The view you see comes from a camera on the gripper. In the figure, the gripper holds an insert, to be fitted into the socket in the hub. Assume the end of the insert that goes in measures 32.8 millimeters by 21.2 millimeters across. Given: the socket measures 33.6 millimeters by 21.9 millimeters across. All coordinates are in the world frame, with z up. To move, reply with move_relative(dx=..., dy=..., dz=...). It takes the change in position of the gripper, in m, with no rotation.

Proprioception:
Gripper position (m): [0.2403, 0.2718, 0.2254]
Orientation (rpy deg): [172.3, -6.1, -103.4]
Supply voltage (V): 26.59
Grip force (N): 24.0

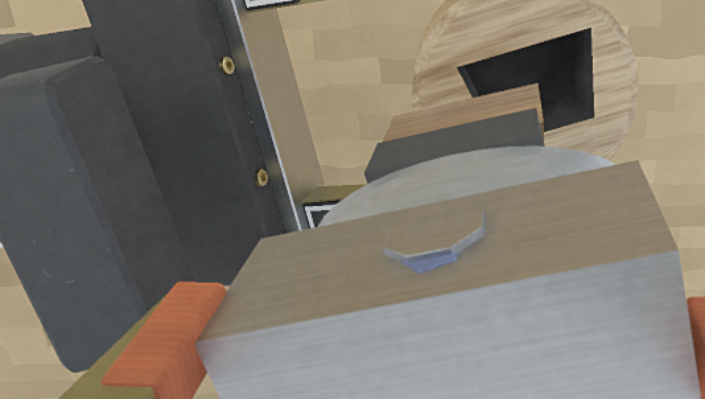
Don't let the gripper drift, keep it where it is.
move_relative(dx=0.0000, dy=0.0000, dz=0.0000)
